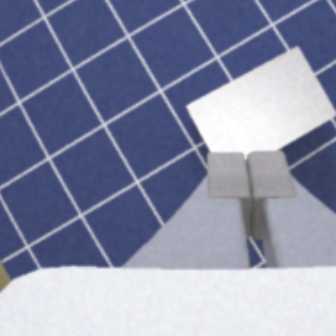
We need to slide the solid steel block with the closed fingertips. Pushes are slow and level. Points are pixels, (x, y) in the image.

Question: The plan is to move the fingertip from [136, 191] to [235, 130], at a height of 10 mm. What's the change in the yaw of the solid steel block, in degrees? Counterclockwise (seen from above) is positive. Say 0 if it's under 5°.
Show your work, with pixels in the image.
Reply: In the image, it goes mostly right.
The center of mass is at [260, 114].
The push's line passes through the center of mass.
Pushing right, through the center of mass, slides it with almost no turn.
Answer: 0
